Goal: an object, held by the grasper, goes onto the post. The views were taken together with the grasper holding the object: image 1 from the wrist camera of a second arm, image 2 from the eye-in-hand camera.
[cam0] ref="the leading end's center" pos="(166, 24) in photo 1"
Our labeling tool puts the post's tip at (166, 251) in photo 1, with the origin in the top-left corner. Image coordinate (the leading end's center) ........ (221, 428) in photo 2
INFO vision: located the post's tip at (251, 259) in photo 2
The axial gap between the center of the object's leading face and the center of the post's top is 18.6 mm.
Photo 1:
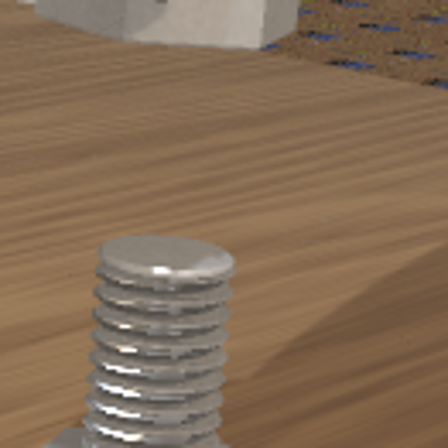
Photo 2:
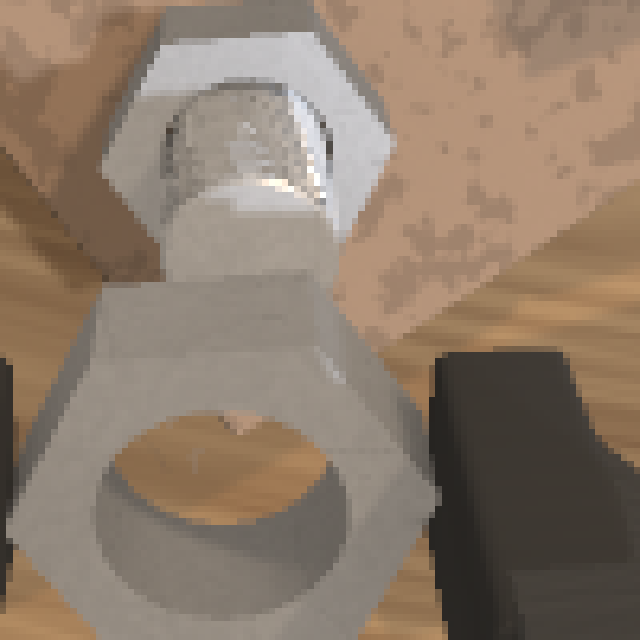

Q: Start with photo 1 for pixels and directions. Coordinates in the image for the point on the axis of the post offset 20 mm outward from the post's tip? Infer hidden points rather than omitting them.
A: (186, 14)
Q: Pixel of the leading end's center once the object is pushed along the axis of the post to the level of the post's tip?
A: (148, 242)
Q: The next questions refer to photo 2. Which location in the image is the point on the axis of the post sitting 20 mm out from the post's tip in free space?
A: (256, 402)
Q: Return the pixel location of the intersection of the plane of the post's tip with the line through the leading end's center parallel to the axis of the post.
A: (222, 292)
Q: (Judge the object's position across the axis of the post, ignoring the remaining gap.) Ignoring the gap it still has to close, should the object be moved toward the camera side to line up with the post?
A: Yes
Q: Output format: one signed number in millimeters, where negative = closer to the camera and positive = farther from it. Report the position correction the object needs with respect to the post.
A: -2.4
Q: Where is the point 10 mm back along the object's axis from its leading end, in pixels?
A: (221, 516)
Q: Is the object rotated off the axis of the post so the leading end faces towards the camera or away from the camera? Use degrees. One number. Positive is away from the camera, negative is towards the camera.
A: 1.3
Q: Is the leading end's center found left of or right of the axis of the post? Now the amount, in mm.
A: Left, 1.9 mm
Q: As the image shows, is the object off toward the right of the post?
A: No
